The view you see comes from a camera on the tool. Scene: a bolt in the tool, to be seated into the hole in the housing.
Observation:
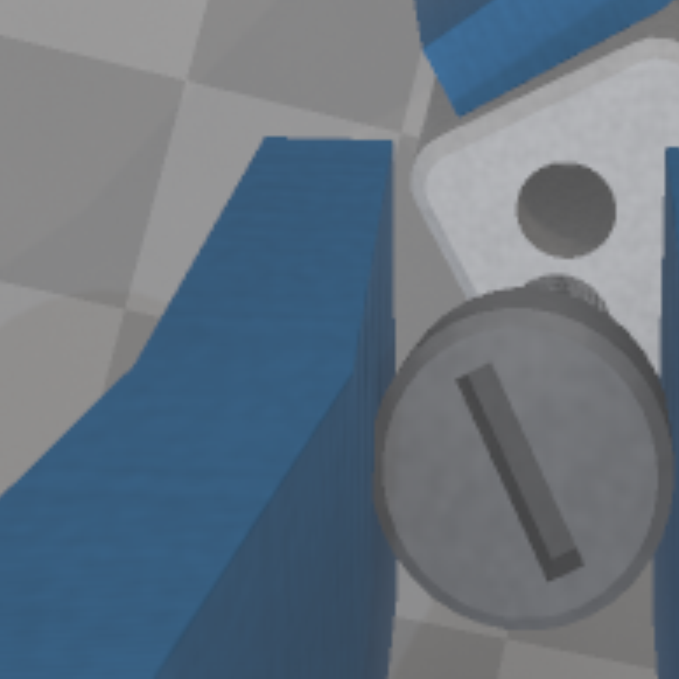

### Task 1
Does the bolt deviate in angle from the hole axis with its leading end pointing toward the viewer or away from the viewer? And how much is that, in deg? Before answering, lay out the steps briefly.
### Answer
If it were straight, the bolt would be seen about 25° from end-on
It's seen about 10° from end-on
Its back end leans 25 - 10 = 15° toward the viewer, so its leading end points away from the viewer
Final answer: 15 deg away
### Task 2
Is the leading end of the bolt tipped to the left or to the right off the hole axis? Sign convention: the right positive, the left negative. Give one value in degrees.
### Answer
+2
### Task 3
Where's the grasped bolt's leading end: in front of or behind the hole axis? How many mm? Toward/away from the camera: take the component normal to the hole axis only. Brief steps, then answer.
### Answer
Leading end at (557, 330), hole at (566, 210)
Gap along the axis ≈ 25.8 mm
Pushed straight in, it lands at (563, 156)
Its miss has a component of 53.5 px toward the viewer
Scale that way ≈ 14.53 px/mm
Offset = 53.5 / 14.53 = 3.7 mm
Final answer: 3.7 mm in front
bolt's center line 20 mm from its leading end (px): (535, 411)
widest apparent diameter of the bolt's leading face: 114 px
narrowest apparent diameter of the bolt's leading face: 109 px
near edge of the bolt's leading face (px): (560, 273)
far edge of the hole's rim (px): (564, 258)
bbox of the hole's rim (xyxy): [516, 162, 616, 258]
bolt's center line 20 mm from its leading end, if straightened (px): (550, 541)
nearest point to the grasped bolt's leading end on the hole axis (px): (560, 397)
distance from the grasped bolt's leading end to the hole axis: 3.7 mm
